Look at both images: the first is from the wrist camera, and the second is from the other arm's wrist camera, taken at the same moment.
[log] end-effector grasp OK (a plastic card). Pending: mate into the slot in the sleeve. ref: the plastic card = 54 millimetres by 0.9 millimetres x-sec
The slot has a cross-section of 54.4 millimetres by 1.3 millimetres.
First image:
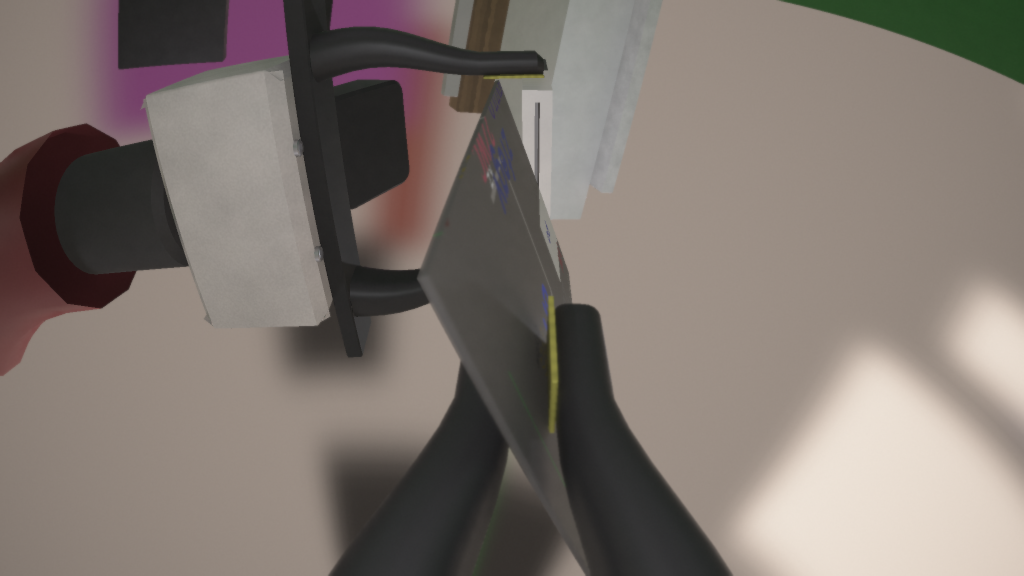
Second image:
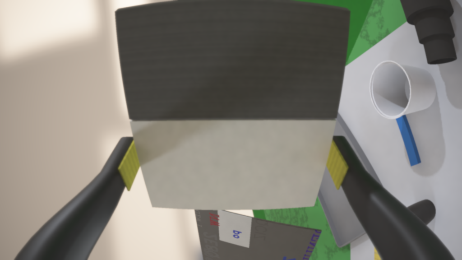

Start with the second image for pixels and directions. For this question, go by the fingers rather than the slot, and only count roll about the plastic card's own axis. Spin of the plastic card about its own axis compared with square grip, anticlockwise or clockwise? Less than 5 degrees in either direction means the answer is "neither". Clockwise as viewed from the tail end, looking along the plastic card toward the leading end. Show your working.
Across its leading end, its midline runs from [196, 203] to [318, 229]
Square in the fingers, that would run from [190, 217] to [316, 214]
So it's rolled about 19° anticlockwise
Answer: anticlockwise
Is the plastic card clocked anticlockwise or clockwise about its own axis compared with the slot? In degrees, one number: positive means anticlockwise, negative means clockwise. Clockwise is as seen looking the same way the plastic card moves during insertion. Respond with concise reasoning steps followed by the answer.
Across its leading end, its midline runs from [196, 203] to [318, 229]
Matched to the slot, that would run from [190, 217] to [316, 214]
So it's rolled about 19° anticlockwise
Answer: 19
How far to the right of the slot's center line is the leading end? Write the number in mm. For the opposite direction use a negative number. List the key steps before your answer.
Leading end at [255, 217], slot at [233, 202]
Gap along the axis ≈ 8.6 mm
Pushed straight in, it lands at [256, 203]
Its miss has a component of 23.5 px to the right
Scale that way ≈ 2.69 px/mm
Offset = 23.5 / 2.69 = 8.7 mm
Answer: 8.7
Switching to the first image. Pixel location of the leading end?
[535, 183]
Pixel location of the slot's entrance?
[536, 202]
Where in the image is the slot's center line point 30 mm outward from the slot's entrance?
[537, 256]
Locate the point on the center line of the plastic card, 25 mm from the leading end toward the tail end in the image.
[536, 227]
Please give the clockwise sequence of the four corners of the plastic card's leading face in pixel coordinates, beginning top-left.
[497, 86], [501, 85], [567, 268], [564, 269]
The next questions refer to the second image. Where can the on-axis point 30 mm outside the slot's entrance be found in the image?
[233, 246]
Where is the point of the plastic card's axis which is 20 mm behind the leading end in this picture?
[252, 245]
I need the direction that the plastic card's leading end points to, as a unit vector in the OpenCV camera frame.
[0.00, -0.89, -0.46]
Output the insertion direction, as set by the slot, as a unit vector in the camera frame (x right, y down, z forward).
[0.00, -0.89, -0.46]
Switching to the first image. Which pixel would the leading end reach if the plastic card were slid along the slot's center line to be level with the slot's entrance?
[535, 171]
